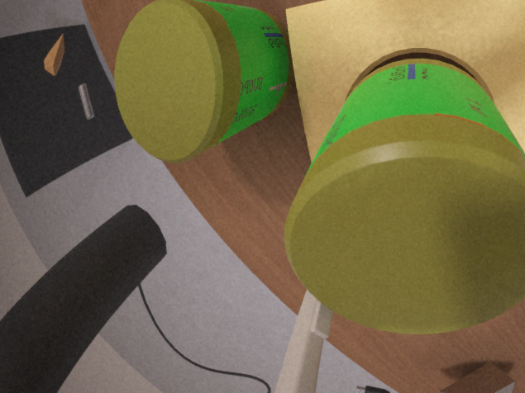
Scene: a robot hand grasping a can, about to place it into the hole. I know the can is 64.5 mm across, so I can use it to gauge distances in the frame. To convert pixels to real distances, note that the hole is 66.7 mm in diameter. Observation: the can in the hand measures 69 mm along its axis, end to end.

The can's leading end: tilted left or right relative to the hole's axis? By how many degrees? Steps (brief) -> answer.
Leading end at (418, 136)
50 mm back along its center line: (421, 218)
If it were straight, that would be at (415, 190)
The difference has a component of 5.7 px right
At about 3.81 px/mm, that's 5.7 / 3.81 = 1.5 mm
Its tail end leans asin(1.5 / 50) = 2° that way, so its leading end points left
Final answer: Left, 2°

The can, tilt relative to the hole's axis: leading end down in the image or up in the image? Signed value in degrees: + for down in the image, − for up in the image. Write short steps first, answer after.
Leading end at (418, 136)
50 mm back along its center line: (421, 218)
If it were straight, that would be at (415, 190)
The difference has a component of 29.4 px down in the image
At about 3.33 px/mm, that's 29.4 / 3.33 = 8.8 mm
Its tail end leans asin(8.8 / 50) = 10° that way, so its leading end points up in the image
Final answer: -10

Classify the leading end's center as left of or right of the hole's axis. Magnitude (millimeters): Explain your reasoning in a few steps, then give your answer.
Leading end at (418, 136), hole at (419, 127)
Gap along the axis ≈ 13.3 mm
Pushed straight in, it lands at (419, 127)
Its miss has a component of 0.2 px left
Scale that way ≈ 2.25 px/mm
Offset = 0.2 / 2.25 = 0.1 mm
Final answer: Left, 0.1 mm

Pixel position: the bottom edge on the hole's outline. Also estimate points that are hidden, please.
(419, 194)

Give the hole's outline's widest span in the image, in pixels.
147 px

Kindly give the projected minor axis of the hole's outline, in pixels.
141 px

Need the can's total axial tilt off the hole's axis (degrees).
10°
